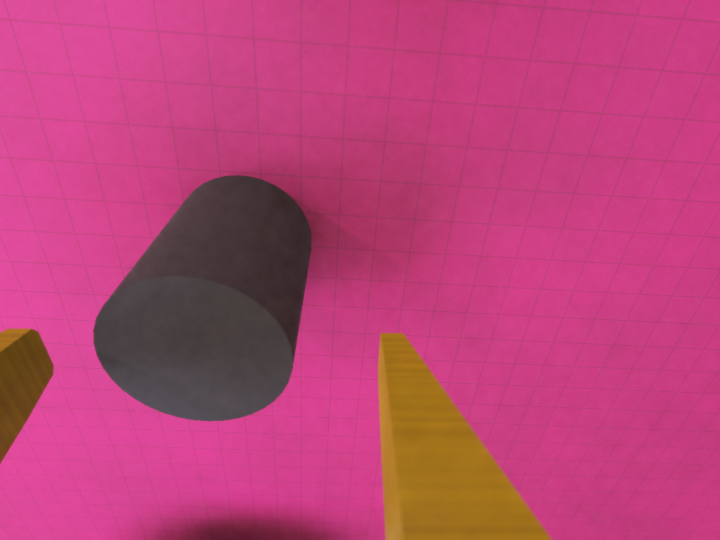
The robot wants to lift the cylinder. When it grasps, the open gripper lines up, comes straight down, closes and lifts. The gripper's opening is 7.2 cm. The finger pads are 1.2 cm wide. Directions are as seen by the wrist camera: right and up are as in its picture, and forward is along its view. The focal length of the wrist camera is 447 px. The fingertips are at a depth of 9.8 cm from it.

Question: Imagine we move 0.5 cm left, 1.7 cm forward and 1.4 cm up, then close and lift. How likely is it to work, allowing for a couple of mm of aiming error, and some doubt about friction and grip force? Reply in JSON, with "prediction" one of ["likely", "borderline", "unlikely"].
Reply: {"prediction": "likely"}

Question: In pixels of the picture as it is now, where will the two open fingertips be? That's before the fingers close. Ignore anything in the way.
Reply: (71, 283) and (355, 287)

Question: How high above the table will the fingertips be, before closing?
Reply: 3.3 cm
